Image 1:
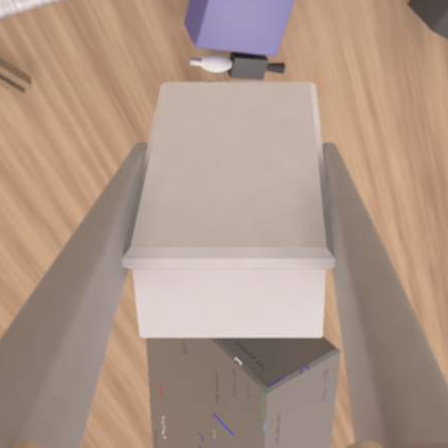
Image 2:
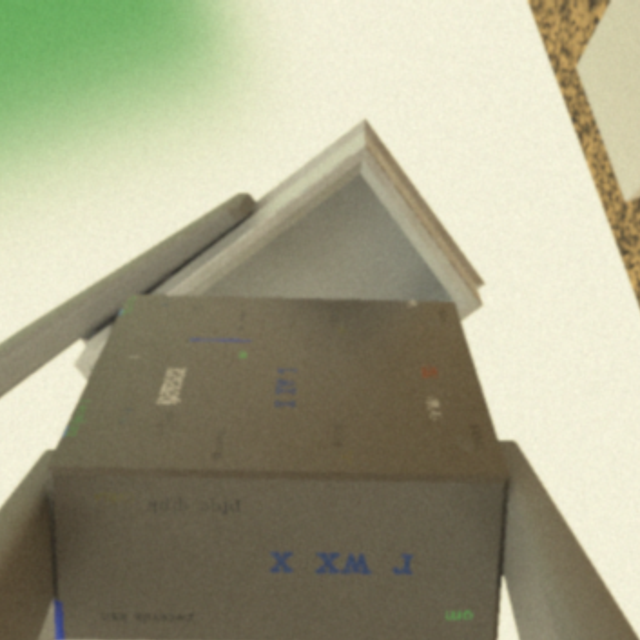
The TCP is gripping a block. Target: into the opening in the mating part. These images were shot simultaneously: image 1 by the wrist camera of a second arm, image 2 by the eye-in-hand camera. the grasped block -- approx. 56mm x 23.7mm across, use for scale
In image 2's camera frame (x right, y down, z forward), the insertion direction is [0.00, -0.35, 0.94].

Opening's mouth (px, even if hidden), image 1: (236, 236)
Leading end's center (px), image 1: (236, 306)
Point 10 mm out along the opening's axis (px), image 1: (236, 268)
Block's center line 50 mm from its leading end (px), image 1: (234, 434)
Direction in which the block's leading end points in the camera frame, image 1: [0.03, -0.84, -0.54]
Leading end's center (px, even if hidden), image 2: (291, 362)
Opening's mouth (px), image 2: (277, 336)
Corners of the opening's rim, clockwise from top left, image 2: (102, 369), (360, 174), (454, 301), (199, 486)
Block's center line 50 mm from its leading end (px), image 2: (284, 465)
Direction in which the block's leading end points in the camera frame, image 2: [-0.02, -0.37, 0.93]
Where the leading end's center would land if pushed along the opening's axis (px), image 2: (295, 325)
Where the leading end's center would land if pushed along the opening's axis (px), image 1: (234, 226)

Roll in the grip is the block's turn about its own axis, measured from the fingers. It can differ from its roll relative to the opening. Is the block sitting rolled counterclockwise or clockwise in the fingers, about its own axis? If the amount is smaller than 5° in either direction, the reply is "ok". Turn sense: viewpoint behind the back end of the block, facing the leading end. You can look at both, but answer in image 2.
ok

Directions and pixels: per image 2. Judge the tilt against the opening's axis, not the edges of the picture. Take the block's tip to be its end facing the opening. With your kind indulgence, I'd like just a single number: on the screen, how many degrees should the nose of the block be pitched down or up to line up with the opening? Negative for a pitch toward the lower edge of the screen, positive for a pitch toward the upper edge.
-1.6°

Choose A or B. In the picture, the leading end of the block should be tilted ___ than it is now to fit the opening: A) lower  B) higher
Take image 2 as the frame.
A

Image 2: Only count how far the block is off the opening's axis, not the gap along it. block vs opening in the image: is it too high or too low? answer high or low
high

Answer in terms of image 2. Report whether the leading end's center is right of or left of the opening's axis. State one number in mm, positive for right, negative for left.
+3.6

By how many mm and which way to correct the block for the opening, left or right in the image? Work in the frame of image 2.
3.6 mm left

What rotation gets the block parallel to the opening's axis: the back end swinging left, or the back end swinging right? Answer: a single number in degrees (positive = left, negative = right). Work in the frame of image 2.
+0.8

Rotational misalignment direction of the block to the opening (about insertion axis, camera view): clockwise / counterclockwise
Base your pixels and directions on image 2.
clockwise

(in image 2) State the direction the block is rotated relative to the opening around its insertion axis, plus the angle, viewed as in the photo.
clockwise, 38.4°

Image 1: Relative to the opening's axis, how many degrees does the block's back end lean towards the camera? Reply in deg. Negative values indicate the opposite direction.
+0.3

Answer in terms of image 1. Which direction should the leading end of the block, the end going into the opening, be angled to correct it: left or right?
left

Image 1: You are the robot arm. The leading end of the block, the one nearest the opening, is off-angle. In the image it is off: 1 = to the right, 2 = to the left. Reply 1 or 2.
1
